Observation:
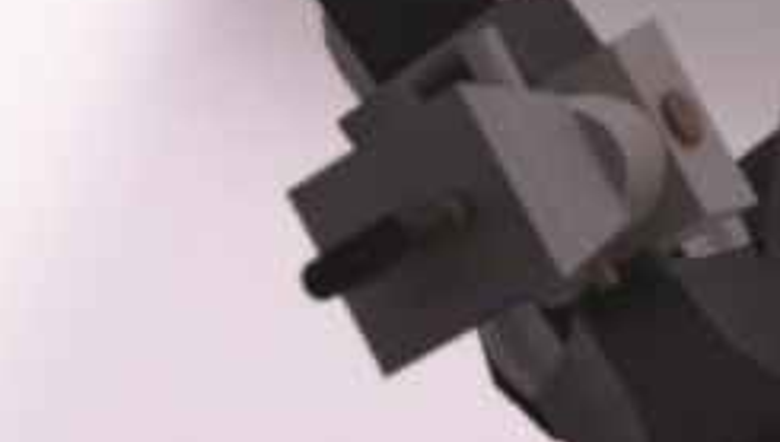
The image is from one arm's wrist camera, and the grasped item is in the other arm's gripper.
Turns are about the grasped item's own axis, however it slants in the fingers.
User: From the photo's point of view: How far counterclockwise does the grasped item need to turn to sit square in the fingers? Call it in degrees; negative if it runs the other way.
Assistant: 8
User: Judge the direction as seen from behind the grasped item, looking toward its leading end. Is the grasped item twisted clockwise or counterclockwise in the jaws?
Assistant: counterclockwise
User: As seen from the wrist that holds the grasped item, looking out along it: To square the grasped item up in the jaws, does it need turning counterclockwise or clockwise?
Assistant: clockwise
